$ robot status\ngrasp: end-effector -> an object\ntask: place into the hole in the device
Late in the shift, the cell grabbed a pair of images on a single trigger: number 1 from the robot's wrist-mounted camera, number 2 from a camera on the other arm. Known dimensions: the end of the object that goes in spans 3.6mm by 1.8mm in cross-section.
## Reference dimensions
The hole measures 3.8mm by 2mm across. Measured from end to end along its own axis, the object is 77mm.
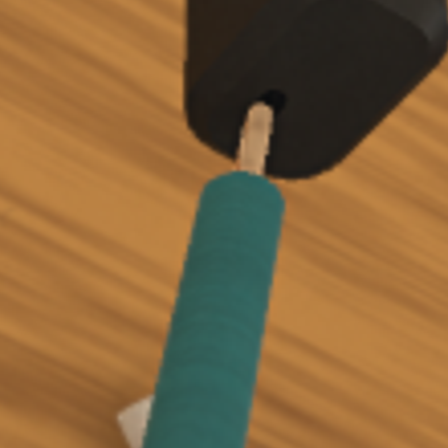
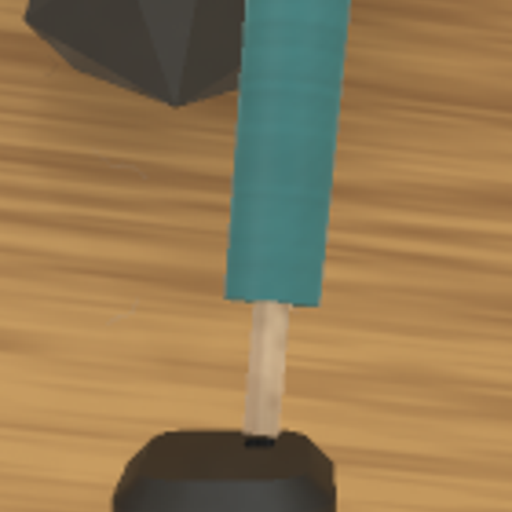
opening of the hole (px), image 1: (266, 107)
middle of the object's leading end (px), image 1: (258, 119)
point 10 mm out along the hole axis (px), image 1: (270, 199)
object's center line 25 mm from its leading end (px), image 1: (206, 378)
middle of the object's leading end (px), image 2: (260, 434)
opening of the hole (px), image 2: (259, 443)
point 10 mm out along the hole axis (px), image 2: (258, 293)
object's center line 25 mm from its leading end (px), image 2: (292, 59)
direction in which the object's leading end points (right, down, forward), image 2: [-0.09, 0.99, 0.06]
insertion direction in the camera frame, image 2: [0.00, 0.98, 0.22]
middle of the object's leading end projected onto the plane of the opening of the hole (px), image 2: (260, 440)
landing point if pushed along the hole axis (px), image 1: (258, 115)
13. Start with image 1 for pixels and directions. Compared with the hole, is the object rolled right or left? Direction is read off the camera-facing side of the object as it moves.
left
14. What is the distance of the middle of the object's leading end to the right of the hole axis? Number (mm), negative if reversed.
-1
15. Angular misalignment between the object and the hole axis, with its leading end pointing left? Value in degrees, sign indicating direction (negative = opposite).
-10
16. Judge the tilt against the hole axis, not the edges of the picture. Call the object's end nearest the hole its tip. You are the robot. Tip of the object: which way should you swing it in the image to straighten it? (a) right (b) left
b
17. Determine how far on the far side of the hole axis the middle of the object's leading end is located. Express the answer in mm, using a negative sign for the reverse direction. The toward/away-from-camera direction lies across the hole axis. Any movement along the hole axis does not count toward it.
1
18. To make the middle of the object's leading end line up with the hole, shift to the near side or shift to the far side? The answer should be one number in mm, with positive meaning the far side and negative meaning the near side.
-1
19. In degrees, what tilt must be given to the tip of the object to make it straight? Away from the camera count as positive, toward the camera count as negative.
+4°
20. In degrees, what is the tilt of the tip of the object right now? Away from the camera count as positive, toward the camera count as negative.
-4°
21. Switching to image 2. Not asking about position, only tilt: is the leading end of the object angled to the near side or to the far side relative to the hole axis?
near side
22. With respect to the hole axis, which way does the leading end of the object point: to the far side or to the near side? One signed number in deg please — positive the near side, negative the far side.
9
